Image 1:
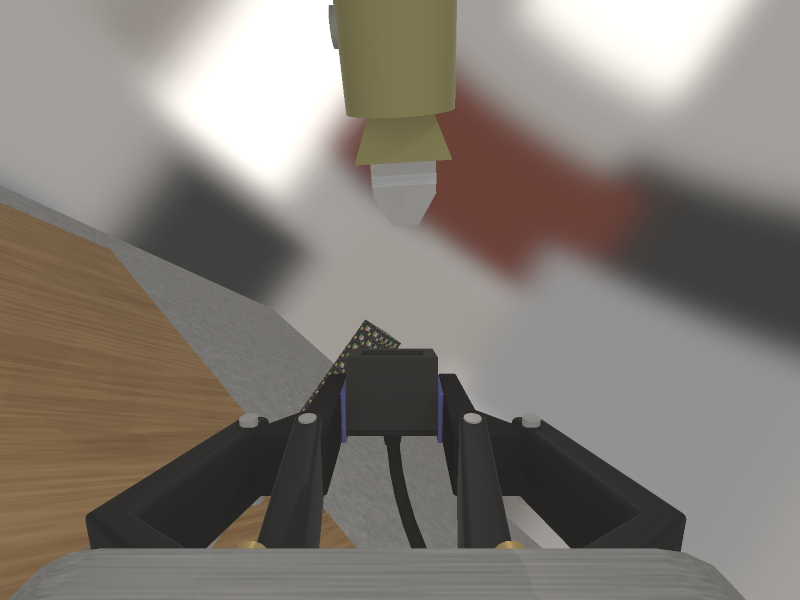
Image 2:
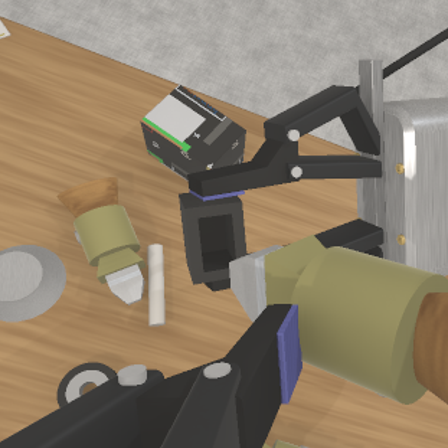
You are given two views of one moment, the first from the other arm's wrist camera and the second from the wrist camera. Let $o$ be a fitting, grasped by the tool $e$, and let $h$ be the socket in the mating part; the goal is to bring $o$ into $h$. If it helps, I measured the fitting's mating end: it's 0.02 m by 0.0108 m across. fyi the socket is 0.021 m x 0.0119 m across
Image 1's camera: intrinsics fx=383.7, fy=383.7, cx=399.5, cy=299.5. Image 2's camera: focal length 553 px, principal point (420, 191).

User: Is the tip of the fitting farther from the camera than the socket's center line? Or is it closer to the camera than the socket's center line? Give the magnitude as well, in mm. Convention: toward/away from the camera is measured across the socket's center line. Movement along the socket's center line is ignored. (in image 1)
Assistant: farther, 0.6 mm
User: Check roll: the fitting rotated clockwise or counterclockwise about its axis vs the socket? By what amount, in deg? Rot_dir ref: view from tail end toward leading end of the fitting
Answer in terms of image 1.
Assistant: 0°
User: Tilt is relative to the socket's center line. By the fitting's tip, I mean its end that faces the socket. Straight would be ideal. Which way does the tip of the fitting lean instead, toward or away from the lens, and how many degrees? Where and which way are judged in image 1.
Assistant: Away from the lens, 32°
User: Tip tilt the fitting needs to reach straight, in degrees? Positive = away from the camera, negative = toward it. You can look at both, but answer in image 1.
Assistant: -32°
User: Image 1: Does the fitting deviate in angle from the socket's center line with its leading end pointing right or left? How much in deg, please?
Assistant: right, 3°
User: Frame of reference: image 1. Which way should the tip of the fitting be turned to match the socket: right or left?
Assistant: Left
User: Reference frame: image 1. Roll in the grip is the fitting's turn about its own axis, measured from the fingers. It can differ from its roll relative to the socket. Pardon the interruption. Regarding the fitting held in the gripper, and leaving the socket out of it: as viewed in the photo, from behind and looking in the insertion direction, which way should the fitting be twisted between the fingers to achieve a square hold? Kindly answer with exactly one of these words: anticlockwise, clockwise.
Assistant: anticlockwise
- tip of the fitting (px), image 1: (405, 223)
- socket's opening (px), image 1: (392, 352)
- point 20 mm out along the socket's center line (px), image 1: (392, 294)
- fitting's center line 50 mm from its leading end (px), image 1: (397, 50)
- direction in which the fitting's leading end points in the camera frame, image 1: [0.05, 0.84, 0.53]
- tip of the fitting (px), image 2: (235, 272)
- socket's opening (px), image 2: (217, 243)
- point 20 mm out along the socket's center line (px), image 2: (226, 260)
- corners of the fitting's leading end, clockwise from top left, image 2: (228, 262), (241, 257), (242, 282), (230, 288)
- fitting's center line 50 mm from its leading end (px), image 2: (372, 320)
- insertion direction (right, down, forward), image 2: [-0.46, -0.21, 0.86]
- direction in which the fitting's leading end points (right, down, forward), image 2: [-0.86, -0.17, 0.48]
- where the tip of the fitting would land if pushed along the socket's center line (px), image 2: (214, 231)
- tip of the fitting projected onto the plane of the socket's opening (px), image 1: (405, 352)
